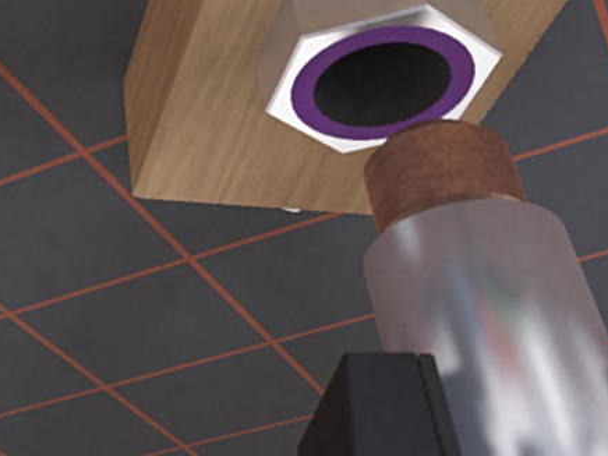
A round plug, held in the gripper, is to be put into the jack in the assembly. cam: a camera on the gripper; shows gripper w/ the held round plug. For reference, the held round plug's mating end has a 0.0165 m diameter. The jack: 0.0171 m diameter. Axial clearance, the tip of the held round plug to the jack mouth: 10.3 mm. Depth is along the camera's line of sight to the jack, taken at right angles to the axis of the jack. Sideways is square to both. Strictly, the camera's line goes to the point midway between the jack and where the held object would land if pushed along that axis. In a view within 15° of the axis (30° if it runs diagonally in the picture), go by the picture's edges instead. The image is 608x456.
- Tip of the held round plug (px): (429, 147)
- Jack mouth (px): (381, 86)
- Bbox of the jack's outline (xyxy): [313, 41, 451, 127]
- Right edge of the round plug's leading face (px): (479, 136)
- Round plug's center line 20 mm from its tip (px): (479, 304)
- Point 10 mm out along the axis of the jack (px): (401, 152)
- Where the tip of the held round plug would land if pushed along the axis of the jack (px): (407, 79)
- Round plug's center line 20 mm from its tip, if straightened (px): (479, 304)
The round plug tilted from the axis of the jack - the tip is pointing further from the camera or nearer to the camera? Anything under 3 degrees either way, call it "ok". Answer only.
ok
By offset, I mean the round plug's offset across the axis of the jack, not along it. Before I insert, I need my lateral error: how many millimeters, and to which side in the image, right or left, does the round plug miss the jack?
3.2 mm, right
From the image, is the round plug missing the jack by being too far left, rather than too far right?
No
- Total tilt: 0 degrees
